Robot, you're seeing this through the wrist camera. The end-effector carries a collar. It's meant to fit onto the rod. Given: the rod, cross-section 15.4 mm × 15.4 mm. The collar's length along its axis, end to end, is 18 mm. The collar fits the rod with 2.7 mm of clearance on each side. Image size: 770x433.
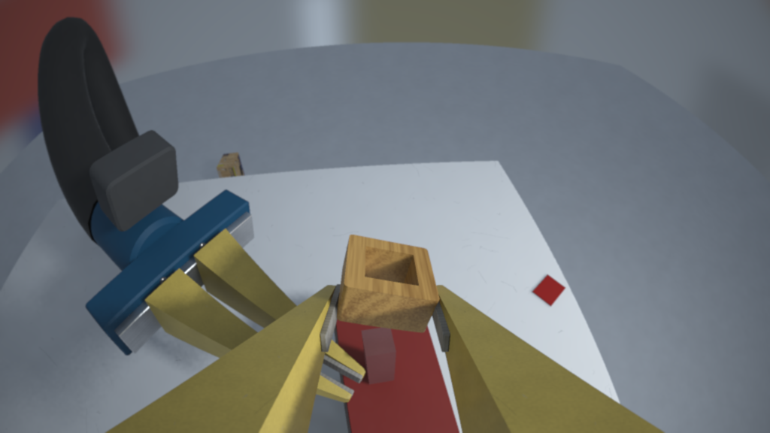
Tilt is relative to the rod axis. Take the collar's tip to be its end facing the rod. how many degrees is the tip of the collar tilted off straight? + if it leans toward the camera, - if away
+15°

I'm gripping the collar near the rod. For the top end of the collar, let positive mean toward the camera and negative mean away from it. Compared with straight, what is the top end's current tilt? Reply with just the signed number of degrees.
-15

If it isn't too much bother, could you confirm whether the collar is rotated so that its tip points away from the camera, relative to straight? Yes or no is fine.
No

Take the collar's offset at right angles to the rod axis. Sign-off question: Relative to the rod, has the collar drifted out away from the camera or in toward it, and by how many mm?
Out away from the camera, 1.7 mm

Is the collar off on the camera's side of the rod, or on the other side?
the other side

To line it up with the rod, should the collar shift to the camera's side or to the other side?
the camera's side

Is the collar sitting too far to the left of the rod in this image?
No

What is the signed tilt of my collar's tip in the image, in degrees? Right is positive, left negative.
-14°

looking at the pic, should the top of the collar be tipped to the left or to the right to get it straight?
left

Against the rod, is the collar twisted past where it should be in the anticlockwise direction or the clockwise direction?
clockwise

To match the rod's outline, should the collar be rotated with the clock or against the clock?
against

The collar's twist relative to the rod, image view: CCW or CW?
CW
